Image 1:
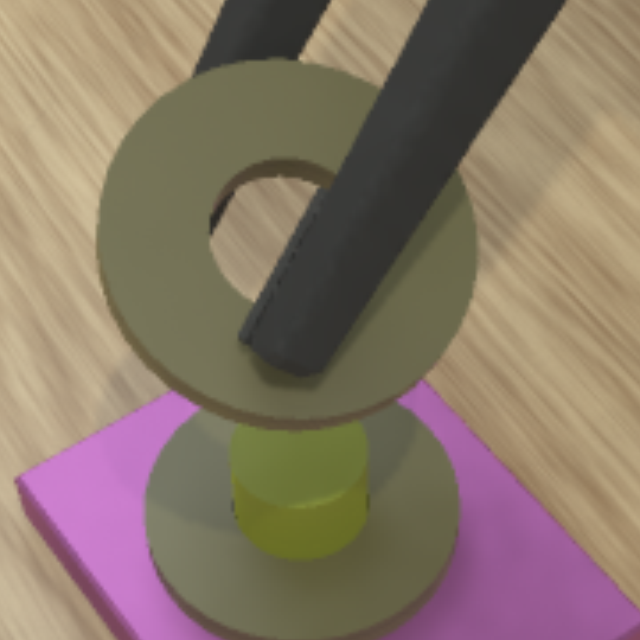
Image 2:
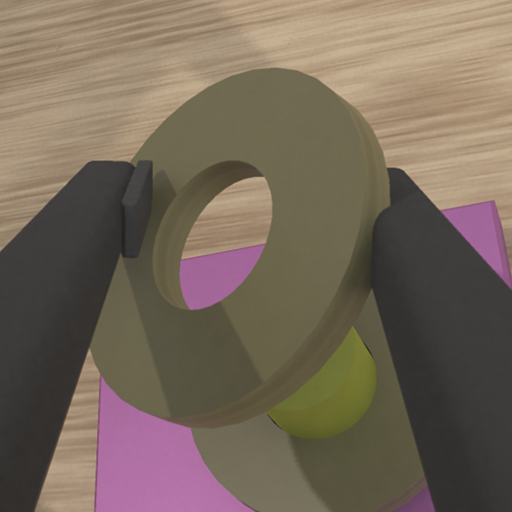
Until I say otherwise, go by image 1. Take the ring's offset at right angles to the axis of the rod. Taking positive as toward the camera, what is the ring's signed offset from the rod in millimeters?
-4 mm
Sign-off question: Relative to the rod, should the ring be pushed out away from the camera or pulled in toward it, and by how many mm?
In toward the camera, 4 mm
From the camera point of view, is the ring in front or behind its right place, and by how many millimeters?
Behind, 4 mm
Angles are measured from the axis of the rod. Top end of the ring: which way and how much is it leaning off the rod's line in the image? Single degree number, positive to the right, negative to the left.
11°
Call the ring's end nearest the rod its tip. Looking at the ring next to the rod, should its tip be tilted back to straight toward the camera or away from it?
Its tip should be tilted back toward the camera.
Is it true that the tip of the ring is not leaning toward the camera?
Yes
